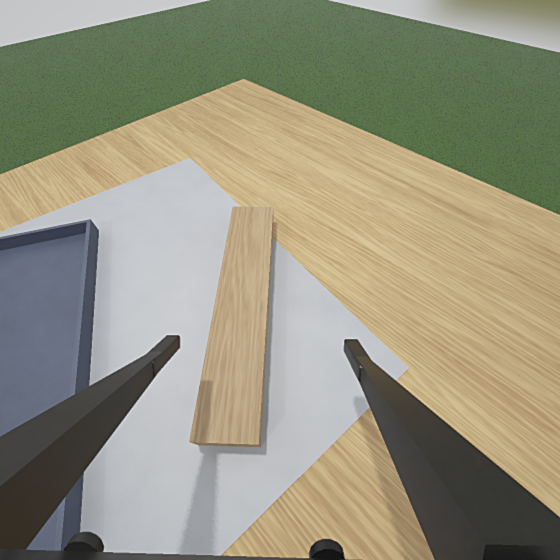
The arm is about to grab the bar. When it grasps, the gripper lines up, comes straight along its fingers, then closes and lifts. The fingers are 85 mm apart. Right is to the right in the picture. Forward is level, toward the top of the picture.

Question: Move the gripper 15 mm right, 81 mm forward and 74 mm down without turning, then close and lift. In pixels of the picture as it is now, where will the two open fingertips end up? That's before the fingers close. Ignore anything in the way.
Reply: (238, 288) and (332, 290)

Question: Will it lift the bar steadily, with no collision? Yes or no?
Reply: No

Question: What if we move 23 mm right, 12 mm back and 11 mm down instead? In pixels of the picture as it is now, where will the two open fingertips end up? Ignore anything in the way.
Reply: (224, 370) and (384, 374)

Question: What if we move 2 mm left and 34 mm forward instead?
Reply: (189, 287) and (333, 290)

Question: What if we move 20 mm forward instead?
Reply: (188, 307) and (338, 310)

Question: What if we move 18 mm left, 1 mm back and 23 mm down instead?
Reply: (160, 357) and (305, 361)
